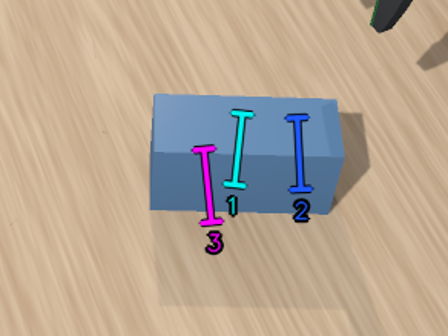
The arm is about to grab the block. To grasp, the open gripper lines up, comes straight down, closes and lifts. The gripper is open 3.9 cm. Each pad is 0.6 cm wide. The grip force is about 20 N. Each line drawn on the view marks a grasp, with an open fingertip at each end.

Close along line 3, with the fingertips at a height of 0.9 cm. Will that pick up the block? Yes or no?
No
